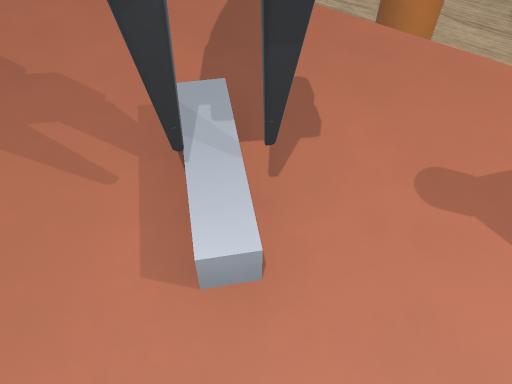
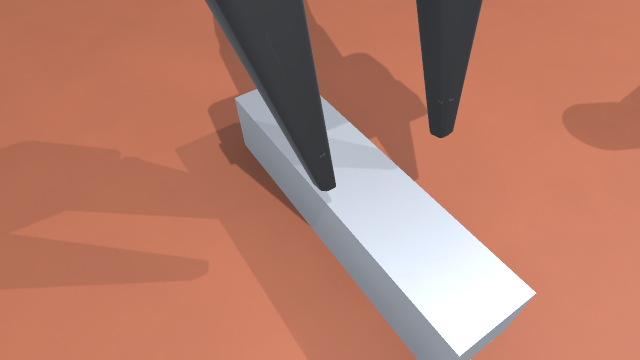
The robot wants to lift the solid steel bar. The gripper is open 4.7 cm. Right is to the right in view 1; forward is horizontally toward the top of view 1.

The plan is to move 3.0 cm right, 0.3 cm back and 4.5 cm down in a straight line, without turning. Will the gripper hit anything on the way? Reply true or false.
true
